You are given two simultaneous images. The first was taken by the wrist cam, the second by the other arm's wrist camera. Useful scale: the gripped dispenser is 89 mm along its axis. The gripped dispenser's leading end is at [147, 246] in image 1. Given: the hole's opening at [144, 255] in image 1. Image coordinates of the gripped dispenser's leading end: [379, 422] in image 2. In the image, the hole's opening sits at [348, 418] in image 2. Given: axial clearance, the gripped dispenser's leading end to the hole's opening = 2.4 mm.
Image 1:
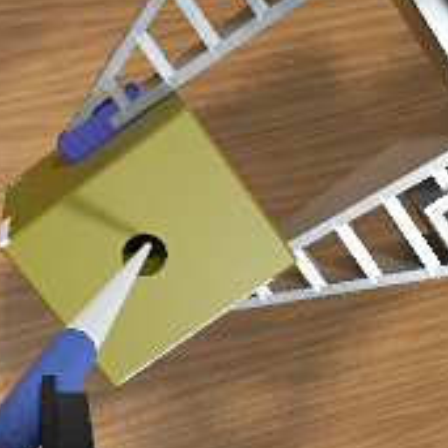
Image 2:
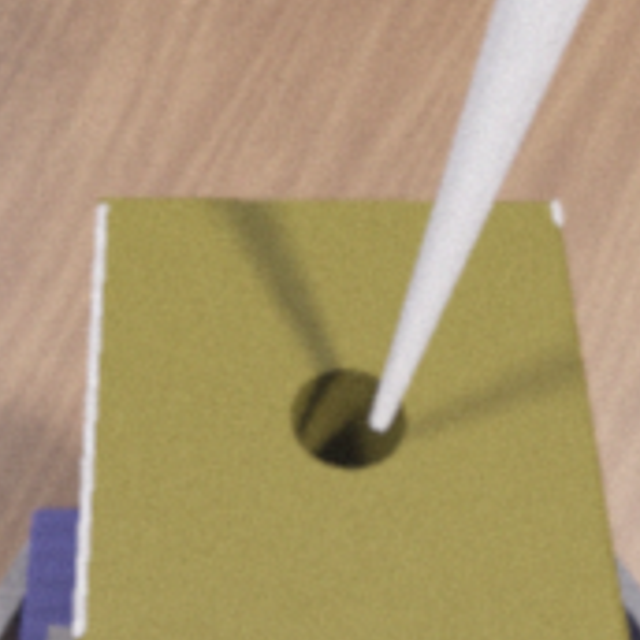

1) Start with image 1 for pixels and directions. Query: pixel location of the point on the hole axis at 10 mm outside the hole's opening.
[150, 272]
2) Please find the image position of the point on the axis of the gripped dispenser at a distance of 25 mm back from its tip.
[113, 294]
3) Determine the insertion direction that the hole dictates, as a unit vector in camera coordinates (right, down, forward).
[-0.01, -0.33, 0.94]
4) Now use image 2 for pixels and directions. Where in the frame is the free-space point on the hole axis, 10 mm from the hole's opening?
[363, 337]
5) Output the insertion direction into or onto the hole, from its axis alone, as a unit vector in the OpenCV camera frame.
[-0.01, 0.54, 0.84]
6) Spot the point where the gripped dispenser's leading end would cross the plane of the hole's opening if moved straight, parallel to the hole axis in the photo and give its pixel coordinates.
[375, 440]
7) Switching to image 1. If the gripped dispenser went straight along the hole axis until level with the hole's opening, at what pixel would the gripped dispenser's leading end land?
[146, 242]
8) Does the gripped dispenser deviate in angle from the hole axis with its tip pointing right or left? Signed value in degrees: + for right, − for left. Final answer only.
17
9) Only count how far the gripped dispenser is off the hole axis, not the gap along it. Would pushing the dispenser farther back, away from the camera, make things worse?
No
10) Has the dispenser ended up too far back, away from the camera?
No
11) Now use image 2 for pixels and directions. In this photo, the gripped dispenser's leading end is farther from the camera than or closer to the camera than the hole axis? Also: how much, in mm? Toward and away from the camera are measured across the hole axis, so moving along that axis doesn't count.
1.2 mm closer
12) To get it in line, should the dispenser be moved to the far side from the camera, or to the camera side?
To the far side from the camera, 1.2 mm.
